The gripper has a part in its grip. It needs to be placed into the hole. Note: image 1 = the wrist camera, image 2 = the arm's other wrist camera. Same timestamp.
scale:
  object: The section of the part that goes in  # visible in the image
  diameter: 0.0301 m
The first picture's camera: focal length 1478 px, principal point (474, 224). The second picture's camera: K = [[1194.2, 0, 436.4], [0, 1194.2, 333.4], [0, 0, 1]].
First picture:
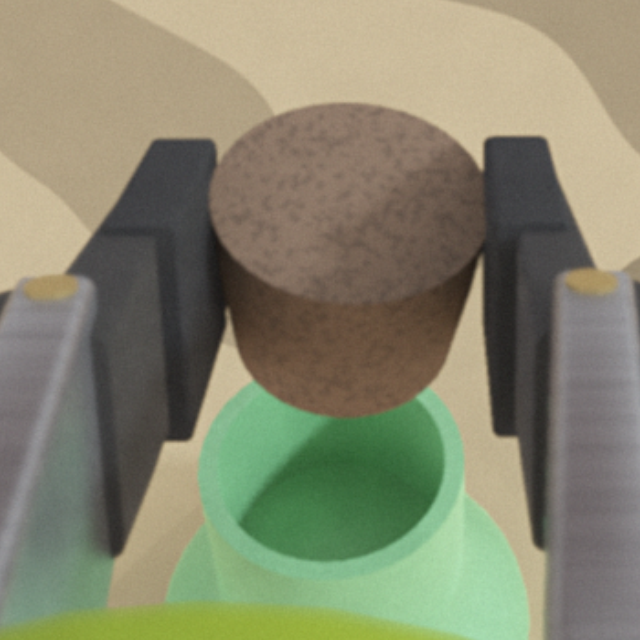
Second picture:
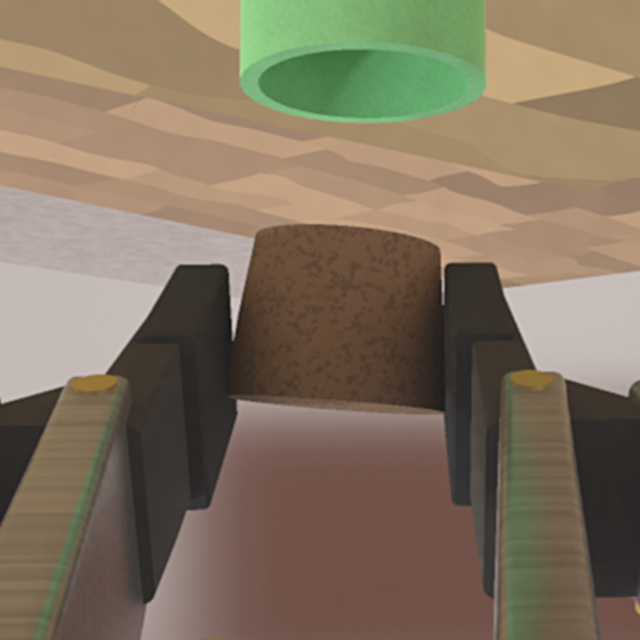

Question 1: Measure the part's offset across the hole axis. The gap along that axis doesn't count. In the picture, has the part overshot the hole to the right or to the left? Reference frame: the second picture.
It has overshot to the left.
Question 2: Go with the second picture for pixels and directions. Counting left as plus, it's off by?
2.3 mm
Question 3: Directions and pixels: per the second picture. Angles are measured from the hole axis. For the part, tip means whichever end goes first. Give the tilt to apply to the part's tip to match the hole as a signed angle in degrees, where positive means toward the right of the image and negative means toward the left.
-5°
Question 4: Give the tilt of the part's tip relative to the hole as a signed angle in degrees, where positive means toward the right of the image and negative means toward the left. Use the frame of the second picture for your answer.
+5°
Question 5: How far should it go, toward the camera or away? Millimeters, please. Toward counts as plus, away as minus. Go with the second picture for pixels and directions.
+4.8 mm
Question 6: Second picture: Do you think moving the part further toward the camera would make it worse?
No
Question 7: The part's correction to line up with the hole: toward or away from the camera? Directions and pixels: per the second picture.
Toward
